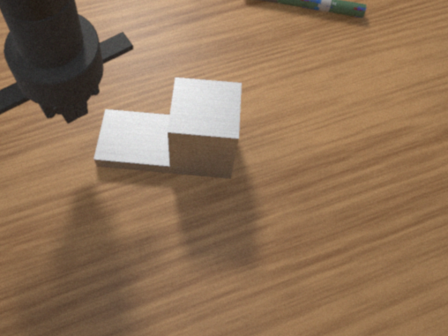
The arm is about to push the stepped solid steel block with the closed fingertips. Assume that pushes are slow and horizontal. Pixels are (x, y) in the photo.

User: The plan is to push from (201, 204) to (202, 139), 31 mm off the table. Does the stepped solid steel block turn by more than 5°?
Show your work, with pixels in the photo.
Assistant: In the photo, it goes mostly up.
The center of mass is at (190, 132).
The push's line passes right of the center of mass.
Pushing up, right of the center of mass, turns it counterclockwise.
Answer: Yes
